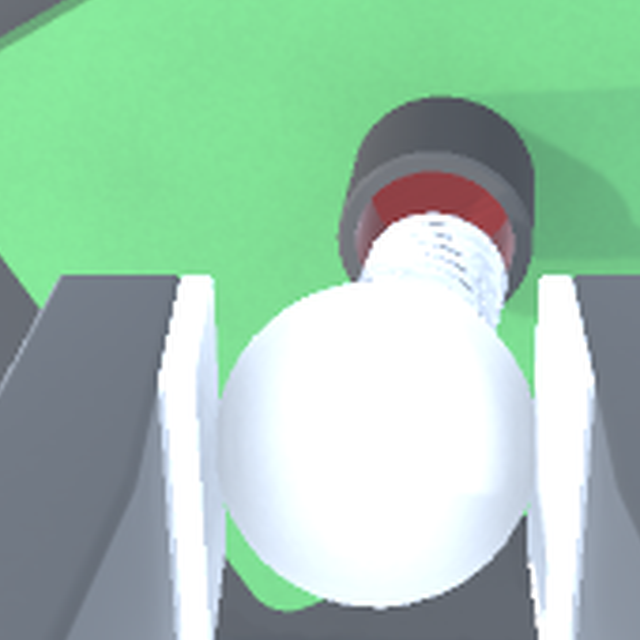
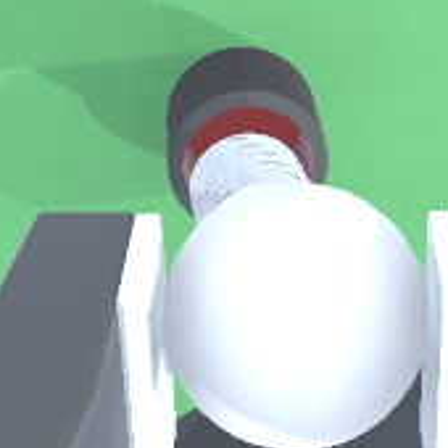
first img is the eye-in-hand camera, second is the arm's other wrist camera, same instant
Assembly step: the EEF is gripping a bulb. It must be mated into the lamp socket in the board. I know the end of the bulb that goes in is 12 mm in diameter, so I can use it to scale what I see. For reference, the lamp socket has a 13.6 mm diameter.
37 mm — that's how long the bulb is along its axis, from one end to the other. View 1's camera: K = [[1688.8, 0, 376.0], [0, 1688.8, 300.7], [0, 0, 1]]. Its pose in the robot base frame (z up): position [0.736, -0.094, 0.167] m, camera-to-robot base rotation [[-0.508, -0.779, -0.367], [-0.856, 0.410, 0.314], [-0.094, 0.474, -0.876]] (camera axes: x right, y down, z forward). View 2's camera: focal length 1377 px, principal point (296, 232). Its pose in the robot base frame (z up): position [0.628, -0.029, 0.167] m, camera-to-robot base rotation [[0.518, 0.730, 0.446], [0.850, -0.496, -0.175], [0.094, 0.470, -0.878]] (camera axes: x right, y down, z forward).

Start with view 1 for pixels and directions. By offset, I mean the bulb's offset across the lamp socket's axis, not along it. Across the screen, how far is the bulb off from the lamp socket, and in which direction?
0.7 mm to the right

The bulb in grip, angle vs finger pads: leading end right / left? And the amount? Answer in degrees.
right, 11°

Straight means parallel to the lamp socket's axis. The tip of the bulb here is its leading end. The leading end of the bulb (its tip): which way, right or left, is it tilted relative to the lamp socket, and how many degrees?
Right, 6°

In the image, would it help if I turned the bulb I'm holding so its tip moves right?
No
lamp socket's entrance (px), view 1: (434, 244)
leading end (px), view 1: (438, 274)
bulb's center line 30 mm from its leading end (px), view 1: (364, 475)
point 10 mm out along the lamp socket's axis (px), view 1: (426, 299)
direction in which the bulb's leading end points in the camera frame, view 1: [0.20, -0.47, 0.86]
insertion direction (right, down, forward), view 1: [0.09, -0.47, 0.88]
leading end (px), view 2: (245, 184)
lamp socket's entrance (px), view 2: (248, 166)
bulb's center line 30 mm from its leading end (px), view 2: (306, 341)
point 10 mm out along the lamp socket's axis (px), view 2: (255, 210)
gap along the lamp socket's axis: 4.9 mm
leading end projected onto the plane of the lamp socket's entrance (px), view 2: (242, 163)
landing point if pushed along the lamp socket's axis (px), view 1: (441, 248)
